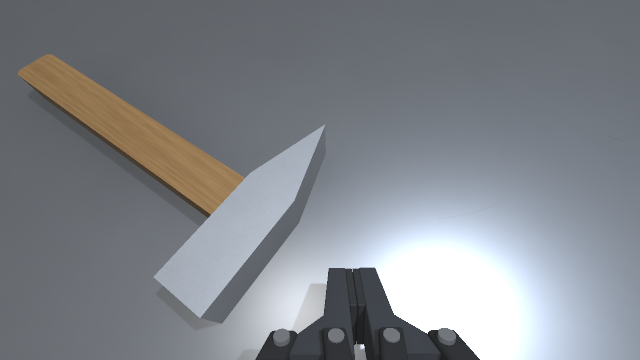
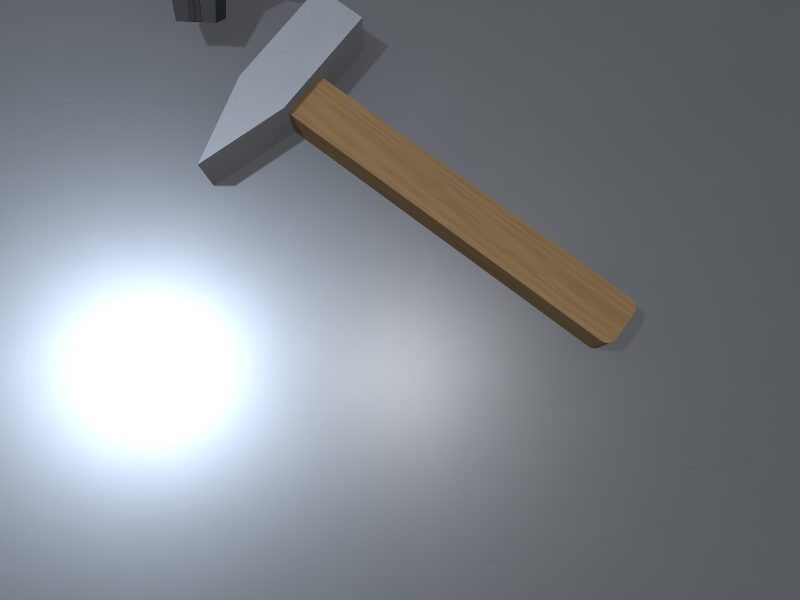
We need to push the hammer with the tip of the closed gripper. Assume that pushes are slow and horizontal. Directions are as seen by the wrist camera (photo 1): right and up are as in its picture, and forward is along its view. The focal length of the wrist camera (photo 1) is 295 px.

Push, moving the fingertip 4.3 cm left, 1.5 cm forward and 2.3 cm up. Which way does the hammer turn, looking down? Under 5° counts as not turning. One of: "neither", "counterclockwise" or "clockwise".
neither
